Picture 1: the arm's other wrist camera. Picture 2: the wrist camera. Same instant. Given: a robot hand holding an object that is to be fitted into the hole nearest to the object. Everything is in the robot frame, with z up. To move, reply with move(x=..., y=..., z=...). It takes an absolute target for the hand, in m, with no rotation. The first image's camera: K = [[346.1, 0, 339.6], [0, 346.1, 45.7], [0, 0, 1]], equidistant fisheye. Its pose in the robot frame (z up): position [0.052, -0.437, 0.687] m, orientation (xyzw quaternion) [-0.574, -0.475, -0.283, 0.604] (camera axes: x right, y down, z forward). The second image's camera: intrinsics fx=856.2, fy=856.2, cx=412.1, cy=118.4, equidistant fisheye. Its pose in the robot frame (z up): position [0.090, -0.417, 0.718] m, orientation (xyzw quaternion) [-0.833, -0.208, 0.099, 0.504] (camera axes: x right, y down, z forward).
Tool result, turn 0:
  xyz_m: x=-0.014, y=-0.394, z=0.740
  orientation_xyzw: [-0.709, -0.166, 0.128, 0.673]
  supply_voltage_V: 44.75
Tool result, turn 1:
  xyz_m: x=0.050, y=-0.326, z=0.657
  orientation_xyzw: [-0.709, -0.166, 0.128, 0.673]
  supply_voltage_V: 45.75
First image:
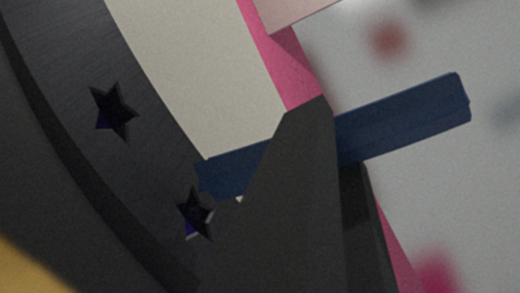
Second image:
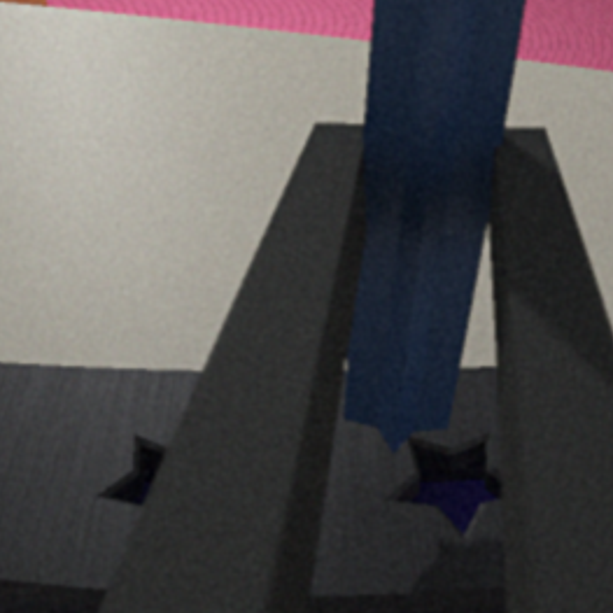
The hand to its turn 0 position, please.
move(x=-0.014, y=-0.394, z=0.740)
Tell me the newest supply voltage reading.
45.75 V
